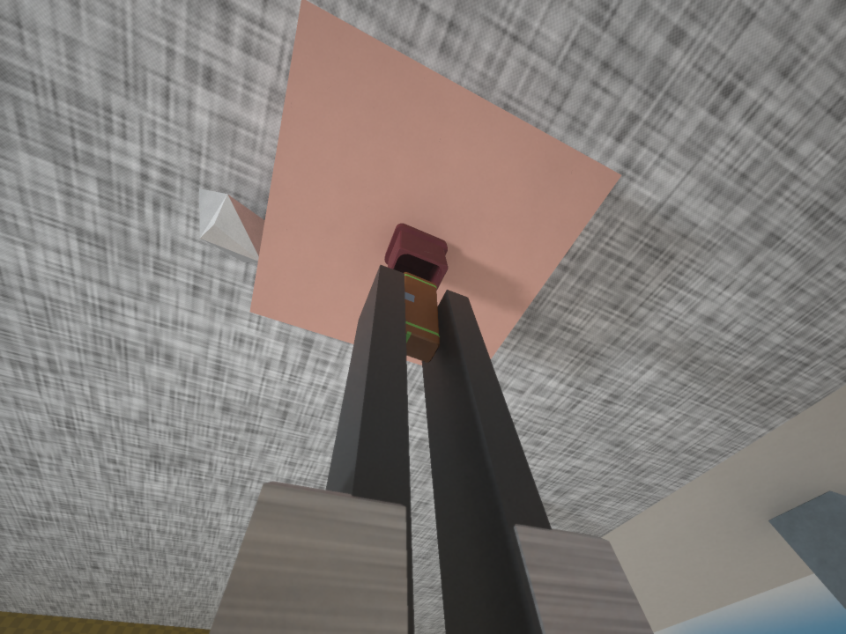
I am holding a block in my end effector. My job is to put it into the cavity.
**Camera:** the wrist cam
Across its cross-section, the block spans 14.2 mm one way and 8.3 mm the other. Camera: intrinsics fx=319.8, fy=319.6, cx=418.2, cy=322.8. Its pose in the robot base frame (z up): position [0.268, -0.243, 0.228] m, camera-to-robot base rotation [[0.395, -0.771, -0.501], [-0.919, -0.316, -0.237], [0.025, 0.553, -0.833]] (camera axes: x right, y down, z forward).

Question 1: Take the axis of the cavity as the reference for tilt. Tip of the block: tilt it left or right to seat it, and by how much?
Left by 3°
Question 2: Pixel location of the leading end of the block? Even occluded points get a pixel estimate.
(417, 286)
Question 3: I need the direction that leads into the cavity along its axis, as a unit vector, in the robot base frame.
[0.00, 0.00, -1.00]
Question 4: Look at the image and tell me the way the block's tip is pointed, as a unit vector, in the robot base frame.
[0.00, -0.05, -1.00]
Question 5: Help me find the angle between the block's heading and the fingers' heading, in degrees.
4 degrees
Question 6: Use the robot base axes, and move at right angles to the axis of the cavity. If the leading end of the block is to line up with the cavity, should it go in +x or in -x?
+x
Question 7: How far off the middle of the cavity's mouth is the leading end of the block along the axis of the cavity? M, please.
0.0091 m
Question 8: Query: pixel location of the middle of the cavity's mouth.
(416, 274)
